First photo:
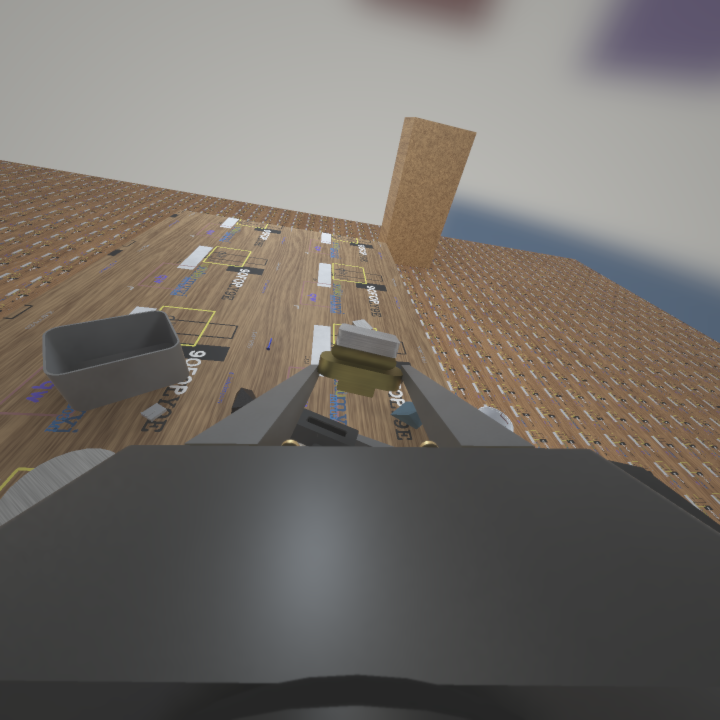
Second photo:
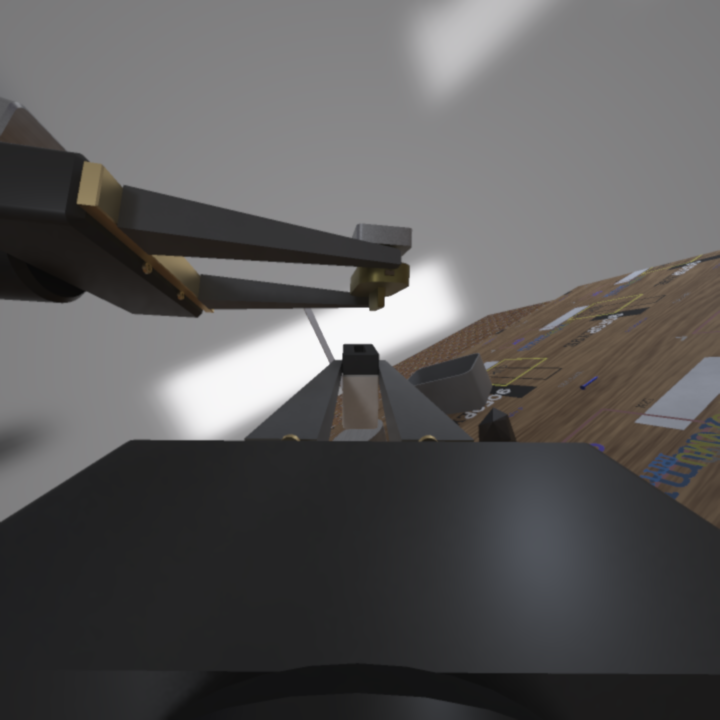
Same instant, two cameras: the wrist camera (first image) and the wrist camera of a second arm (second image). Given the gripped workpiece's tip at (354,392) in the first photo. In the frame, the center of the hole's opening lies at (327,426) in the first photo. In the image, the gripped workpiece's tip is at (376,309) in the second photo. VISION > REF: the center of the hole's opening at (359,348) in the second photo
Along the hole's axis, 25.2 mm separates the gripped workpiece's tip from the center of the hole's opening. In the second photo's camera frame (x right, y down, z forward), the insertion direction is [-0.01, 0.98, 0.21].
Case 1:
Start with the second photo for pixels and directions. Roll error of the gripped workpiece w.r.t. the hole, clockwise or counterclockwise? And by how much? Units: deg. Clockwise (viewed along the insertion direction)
Counterclockwise, 6°

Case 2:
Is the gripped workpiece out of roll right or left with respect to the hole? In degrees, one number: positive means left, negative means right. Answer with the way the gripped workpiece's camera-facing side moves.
-6

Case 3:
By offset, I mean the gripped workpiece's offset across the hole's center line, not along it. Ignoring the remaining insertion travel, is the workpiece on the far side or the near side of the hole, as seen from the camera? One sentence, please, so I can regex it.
It is on the near side.

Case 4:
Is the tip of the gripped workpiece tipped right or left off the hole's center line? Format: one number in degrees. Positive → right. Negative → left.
0

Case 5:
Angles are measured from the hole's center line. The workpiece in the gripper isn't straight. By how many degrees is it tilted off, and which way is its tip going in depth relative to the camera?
8°, tip toward the camera

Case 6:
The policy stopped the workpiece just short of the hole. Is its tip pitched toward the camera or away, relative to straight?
Its tip is pitched toward the camera.

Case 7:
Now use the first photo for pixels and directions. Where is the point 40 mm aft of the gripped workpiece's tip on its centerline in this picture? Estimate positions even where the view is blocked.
(368,334)

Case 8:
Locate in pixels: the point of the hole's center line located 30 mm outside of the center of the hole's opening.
(342,386)

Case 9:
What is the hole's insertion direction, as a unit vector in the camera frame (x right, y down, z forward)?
[-0.35, 0.90, 0.27]

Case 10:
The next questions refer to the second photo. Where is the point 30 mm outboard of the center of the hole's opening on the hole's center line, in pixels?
(359,301)

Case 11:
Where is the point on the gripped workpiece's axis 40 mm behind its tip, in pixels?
(377,240)

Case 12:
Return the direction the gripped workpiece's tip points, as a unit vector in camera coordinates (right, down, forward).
[-0.02, 1.00, 0.08]

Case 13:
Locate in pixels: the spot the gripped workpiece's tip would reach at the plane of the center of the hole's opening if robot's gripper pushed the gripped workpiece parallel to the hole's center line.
(375,350)

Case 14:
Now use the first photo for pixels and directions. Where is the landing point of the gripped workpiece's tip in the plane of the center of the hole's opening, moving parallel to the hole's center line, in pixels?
(342,424)
